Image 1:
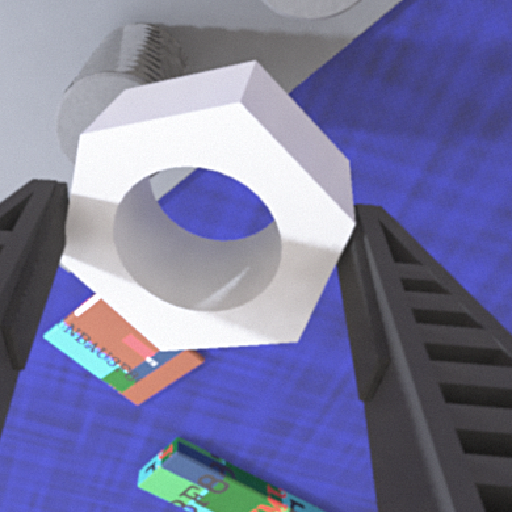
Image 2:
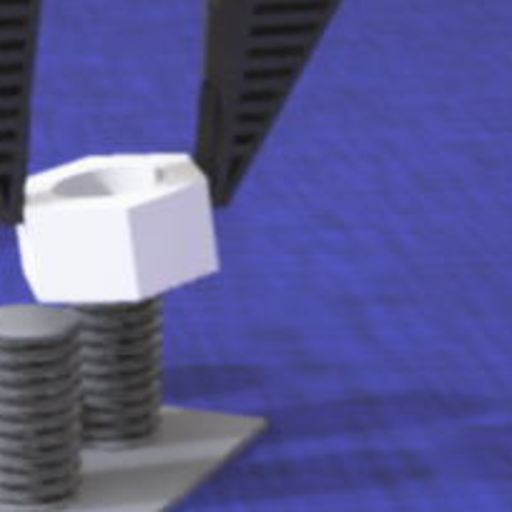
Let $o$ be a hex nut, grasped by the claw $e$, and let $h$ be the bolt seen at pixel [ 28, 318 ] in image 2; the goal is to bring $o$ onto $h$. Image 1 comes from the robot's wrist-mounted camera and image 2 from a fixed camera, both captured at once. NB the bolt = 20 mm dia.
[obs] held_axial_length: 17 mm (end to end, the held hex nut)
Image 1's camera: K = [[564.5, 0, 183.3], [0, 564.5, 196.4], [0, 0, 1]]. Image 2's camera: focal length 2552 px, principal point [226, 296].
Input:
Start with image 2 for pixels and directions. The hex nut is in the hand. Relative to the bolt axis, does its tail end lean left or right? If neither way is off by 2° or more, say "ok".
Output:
Left
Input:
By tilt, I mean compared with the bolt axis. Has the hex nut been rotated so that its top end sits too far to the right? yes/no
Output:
no
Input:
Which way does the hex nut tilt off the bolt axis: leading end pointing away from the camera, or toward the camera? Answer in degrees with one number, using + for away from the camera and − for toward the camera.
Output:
+3
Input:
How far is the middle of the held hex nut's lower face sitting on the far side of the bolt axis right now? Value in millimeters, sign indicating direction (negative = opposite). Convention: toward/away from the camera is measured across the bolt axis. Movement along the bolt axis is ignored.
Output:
+3
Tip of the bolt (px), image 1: [114, 133]
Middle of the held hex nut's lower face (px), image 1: [217, 180]
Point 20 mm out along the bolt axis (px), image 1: [87, 195]
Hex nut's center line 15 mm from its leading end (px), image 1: [198, 235]
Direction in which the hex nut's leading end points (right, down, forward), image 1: [0.21, -0.47, 0.86]
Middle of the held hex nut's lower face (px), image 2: [120, 272]
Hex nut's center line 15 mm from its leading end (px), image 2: [109, 192]
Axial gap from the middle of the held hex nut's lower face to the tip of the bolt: 8 mm
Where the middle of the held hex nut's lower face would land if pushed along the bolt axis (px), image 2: [120, 314]
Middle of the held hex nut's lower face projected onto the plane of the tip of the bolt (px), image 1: [218, 157]
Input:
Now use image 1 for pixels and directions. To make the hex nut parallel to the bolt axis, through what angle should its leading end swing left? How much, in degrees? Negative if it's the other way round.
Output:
+9
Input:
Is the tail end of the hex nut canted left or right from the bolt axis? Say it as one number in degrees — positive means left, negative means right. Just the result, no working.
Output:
+9
